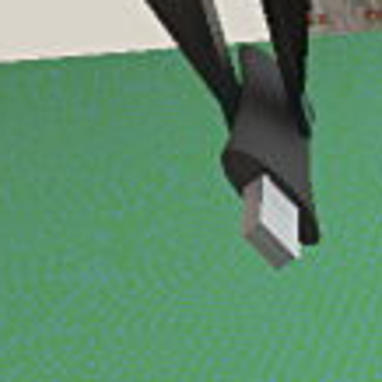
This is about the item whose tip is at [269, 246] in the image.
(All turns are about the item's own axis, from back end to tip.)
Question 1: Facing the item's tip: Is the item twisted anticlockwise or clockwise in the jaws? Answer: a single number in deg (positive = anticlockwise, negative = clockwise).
25
